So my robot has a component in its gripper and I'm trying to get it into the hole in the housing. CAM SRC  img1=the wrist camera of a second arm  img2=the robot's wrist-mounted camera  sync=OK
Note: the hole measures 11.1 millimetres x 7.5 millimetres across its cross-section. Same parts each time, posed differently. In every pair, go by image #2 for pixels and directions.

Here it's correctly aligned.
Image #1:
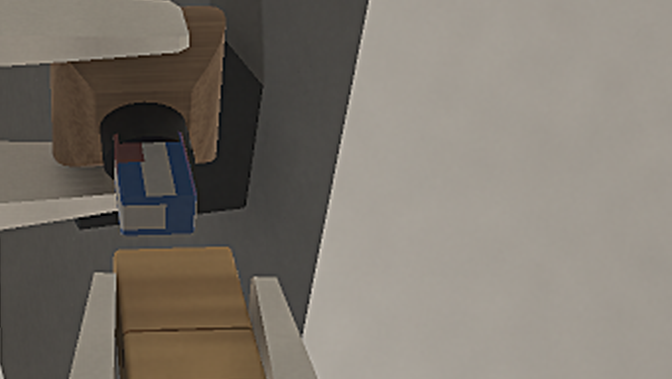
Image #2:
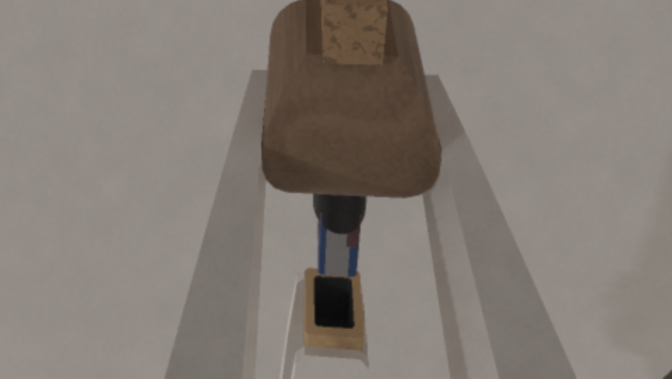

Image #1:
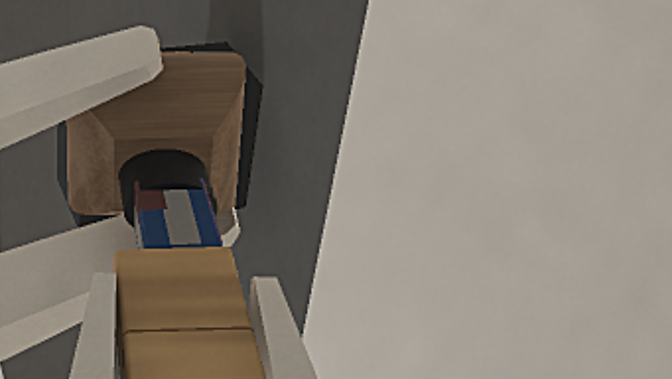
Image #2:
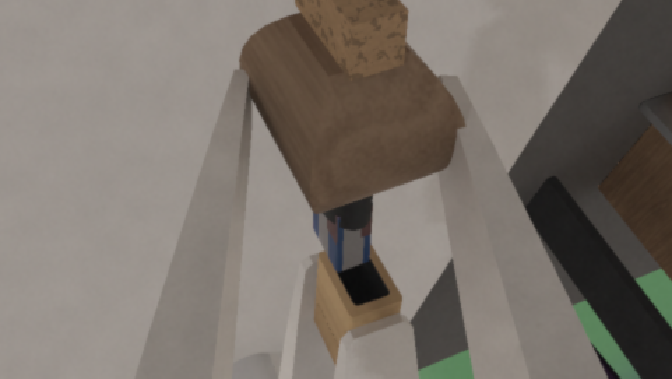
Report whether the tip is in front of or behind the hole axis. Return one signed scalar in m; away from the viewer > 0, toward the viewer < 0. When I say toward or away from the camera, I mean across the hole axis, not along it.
0.0005
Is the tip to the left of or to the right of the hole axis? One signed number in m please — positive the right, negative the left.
-0.0042
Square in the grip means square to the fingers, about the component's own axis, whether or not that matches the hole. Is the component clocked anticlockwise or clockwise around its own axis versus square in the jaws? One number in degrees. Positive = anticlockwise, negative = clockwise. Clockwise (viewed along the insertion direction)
24
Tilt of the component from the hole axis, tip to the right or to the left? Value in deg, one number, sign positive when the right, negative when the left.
2
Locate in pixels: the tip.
[340, 244]
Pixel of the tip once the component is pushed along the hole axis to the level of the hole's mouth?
[338, 269]

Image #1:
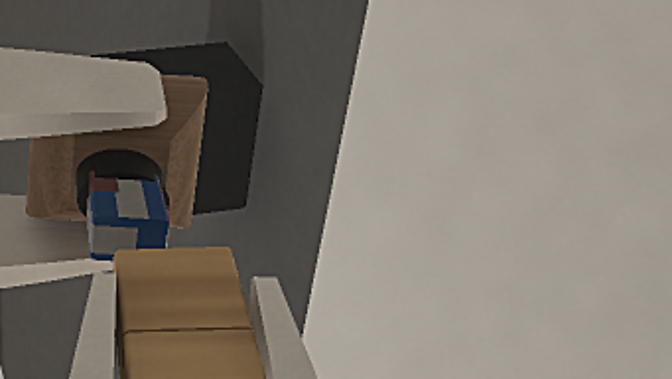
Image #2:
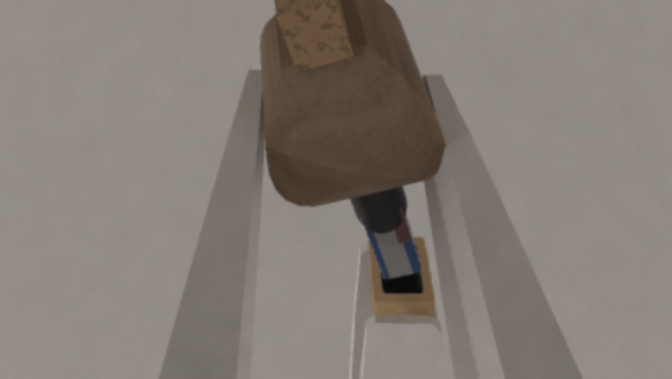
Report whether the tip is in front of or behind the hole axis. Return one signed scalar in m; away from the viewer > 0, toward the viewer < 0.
-0.0046
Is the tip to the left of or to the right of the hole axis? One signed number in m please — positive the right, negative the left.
-0.0004
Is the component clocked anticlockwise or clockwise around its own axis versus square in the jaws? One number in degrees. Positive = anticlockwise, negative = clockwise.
5
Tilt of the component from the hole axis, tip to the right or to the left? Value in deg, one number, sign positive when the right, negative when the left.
12
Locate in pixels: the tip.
[397, 252]
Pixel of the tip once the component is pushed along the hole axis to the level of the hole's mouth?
[398, 288]

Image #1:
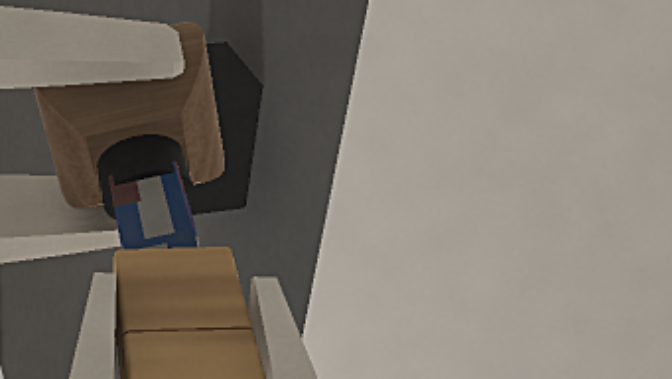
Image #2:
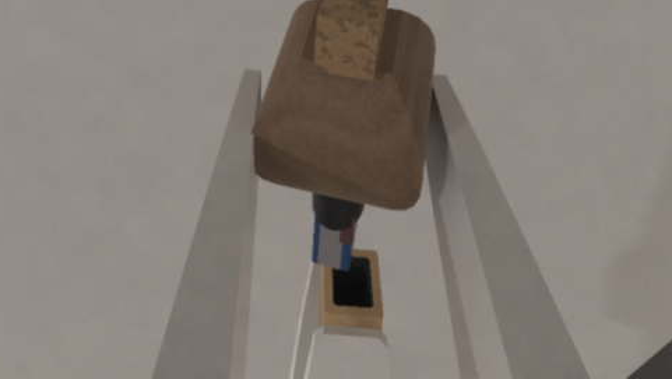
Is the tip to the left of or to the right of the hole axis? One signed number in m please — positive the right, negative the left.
-0.0040
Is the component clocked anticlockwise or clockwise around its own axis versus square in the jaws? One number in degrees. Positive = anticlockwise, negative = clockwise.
-11
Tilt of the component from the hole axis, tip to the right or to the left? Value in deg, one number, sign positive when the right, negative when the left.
-1
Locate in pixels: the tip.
[334, 244]
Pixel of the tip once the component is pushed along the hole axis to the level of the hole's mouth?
[332, 278]

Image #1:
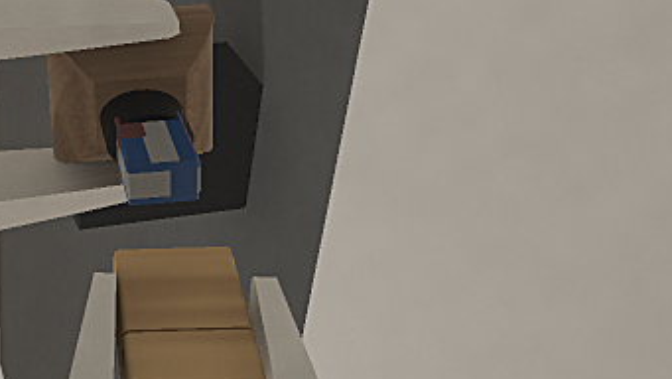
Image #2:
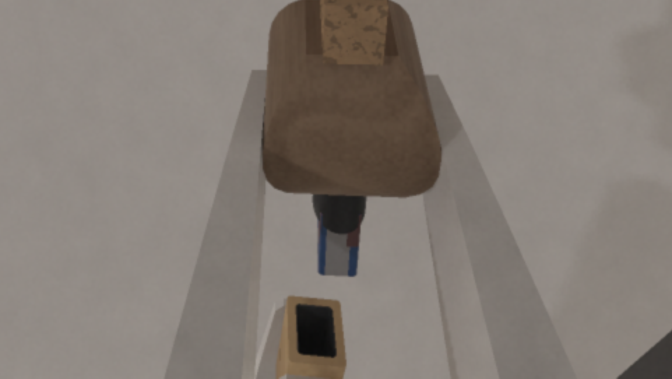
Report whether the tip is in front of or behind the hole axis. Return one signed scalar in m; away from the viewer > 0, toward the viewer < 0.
0.0017
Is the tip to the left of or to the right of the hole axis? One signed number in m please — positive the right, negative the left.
0.0009
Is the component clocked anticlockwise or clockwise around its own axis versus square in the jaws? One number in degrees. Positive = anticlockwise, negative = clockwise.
1
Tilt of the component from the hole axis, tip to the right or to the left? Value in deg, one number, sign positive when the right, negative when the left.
5
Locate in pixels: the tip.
[336, 252]
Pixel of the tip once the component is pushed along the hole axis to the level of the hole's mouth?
[321, 324]
